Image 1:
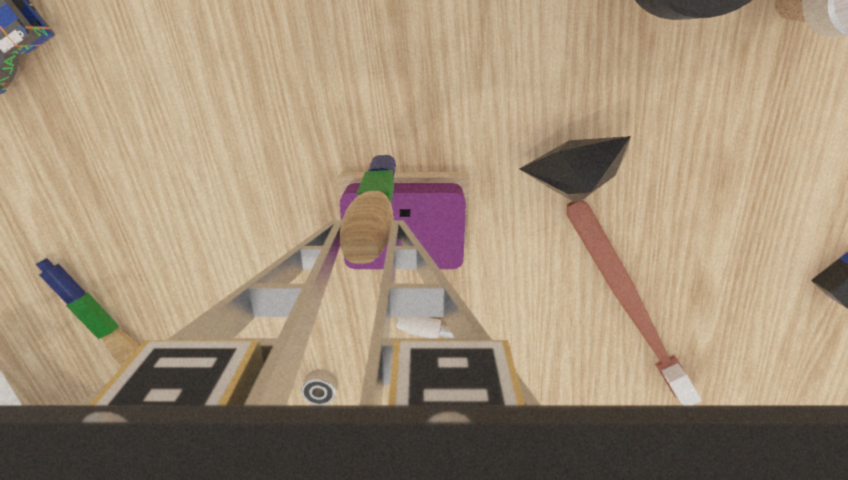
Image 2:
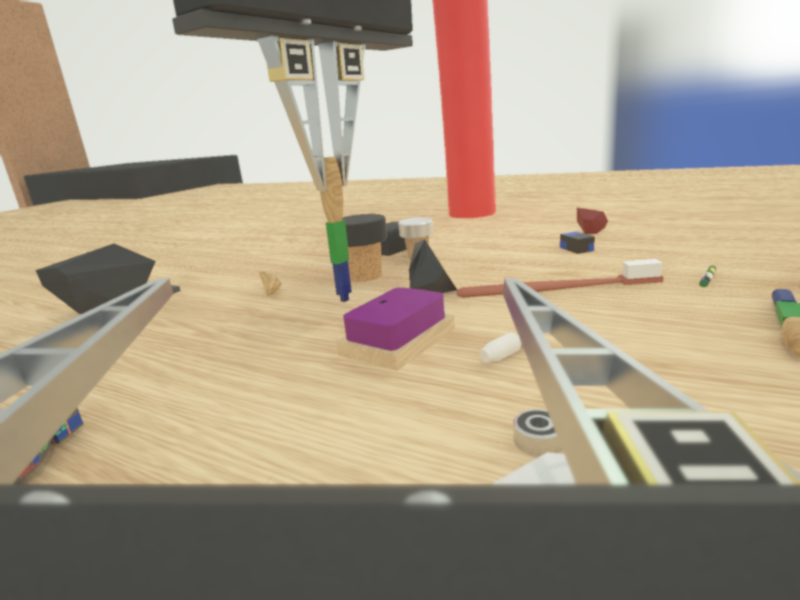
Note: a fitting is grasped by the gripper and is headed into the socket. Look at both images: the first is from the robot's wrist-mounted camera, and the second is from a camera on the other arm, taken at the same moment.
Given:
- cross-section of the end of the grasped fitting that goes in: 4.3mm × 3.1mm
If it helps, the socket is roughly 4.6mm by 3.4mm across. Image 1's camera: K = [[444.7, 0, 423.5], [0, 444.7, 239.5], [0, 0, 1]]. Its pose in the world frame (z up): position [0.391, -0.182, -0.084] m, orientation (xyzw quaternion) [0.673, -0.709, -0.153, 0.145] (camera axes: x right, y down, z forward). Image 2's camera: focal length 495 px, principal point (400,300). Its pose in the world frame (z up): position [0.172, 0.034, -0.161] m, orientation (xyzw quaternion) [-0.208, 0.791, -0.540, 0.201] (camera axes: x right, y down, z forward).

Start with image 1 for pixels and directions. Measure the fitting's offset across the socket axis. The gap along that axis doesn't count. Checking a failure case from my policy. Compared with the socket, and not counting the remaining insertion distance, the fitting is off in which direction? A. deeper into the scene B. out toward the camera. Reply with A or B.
B
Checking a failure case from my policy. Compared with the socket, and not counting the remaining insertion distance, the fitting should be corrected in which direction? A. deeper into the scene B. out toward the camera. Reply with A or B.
A
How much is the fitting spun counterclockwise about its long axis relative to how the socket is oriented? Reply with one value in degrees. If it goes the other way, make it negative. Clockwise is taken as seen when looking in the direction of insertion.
+3
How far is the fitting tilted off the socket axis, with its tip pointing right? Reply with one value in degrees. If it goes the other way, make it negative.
-1
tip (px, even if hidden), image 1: (384,161)
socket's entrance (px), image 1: (405,213)
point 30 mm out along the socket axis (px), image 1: (401,244)
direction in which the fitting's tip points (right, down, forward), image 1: [-0.01, -0.42, 0.91]
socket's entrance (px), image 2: (383,301)
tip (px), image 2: (345,301)
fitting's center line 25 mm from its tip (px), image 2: (339,258)
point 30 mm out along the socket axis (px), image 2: (377,248)
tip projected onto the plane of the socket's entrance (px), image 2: (345,301)
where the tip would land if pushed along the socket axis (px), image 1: (384,161)
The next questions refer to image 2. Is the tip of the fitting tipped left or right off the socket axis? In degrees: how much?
1° left
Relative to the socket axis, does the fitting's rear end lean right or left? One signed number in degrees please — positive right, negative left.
+1
